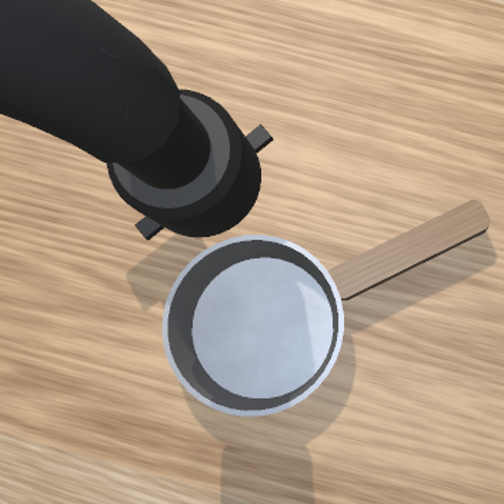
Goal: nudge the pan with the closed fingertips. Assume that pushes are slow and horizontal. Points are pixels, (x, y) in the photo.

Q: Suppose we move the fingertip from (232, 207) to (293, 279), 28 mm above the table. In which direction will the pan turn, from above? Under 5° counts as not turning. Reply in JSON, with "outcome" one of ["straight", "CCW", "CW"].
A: {"outcome": "CW"}
